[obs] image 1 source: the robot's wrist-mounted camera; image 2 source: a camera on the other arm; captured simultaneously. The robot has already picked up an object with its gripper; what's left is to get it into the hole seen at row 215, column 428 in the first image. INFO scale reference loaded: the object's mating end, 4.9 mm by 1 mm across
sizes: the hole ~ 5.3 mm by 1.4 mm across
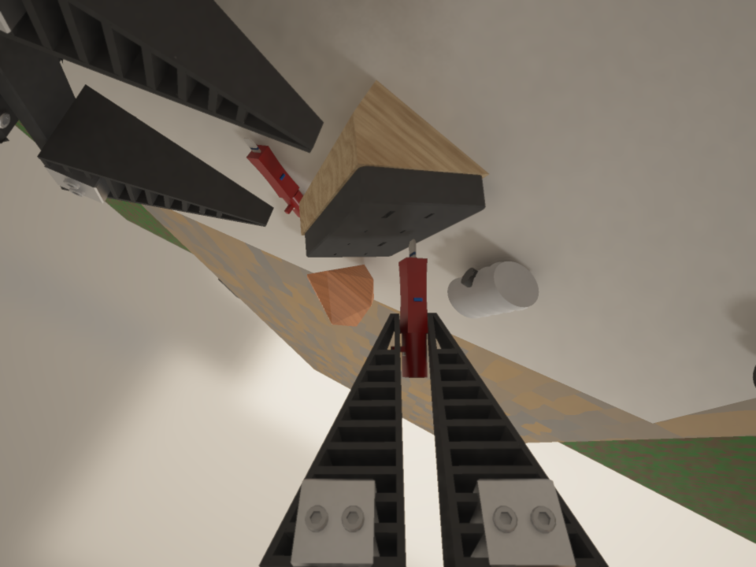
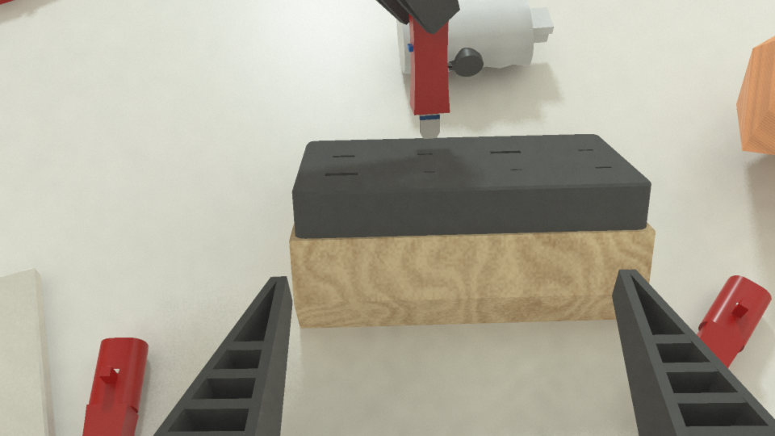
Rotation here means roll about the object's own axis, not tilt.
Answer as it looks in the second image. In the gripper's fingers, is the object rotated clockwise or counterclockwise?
clockwise
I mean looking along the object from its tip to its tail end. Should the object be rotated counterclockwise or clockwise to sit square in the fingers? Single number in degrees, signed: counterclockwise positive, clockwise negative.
-20.1
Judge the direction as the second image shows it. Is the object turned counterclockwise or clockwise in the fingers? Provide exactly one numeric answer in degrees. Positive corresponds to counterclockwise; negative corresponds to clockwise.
-20.1
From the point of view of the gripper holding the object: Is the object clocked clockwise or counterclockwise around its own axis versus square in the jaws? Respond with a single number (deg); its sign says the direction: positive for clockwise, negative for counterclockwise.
+20.1
